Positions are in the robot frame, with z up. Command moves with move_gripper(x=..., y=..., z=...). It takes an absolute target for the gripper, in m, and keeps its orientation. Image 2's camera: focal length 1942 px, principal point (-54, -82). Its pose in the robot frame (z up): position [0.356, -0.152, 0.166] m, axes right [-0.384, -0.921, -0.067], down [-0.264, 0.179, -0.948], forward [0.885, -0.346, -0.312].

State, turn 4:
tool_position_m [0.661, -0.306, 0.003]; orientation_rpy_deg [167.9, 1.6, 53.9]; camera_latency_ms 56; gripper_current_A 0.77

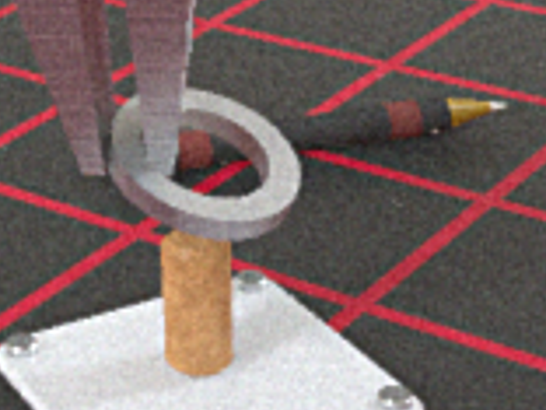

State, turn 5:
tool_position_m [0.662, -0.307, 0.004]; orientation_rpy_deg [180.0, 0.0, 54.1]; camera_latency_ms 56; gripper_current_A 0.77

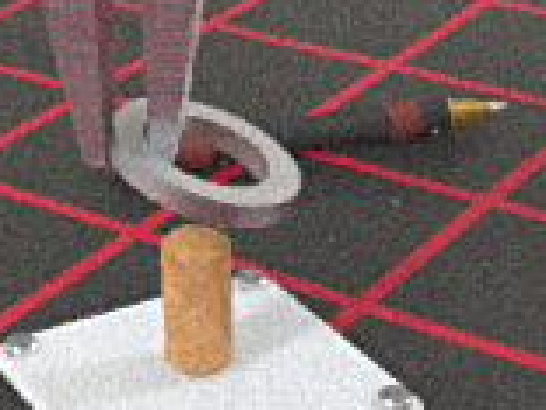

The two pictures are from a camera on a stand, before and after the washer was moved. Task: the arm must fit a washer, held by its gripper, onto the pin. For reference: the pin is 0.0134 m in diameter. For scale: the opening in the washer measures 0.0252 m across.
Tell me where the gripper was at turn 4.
[0.661, -0.306, 0.003]
